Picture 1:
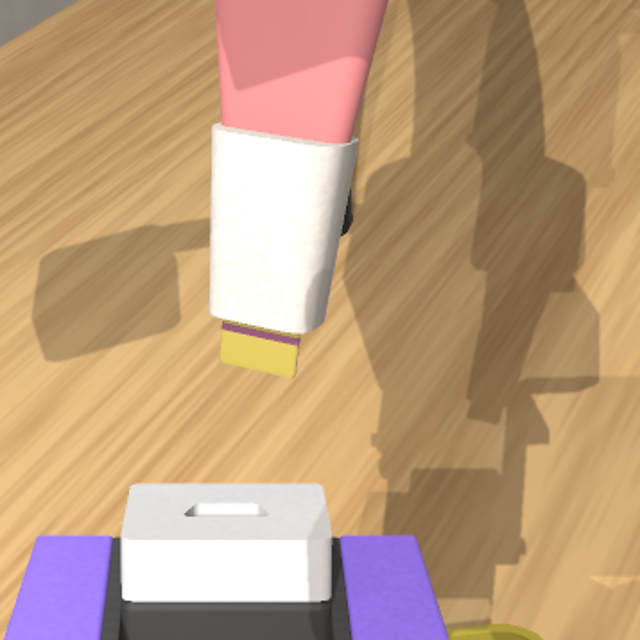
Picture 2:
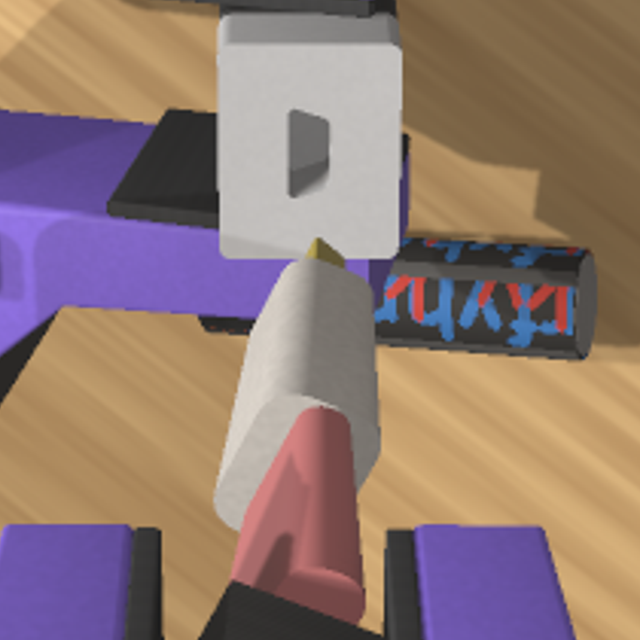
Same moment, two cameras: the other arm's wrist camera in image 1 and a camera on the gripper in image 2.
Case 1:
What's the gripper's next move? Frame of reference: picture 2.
Tilt the held item's back end 4.1° right and 5.0° to the near side, pivoting on its tip. Roll it 23.1° counterclockwise, as seen from its back end. Move the held item 3.4 mm to the near side. Then push it straight in.
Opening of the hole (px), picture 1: (226, 509)
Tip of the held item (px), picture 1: (261, 366)
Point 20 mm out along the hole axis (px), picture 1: (226, 314)
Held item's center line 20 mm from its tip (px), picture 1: (281, 166)
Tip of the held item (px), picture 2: (314, 279)
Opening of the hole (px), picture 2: (309, 154)
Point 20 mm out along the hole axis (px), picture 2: (313, 275)
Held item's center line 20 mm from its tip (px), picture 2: (299, 444)
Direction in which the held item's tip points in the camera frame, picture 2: [0.08, -0.48, 0.87]
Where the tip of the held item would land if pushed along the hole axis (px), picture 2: (311, 190)
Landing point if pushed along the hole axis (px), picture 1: (260, 509)
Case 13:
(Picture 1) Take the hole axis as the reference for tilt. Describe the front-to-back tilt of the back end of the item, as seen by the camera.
Leaning toward the camera
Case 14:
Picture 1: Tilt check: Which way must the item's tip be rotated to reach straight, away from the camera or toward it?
The tip must be rotated 3.9° toward the camera.
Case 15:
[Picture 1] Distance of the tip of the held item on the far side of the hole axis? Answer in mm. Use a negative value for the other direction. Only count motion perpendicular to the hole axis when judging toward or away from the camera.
0.2
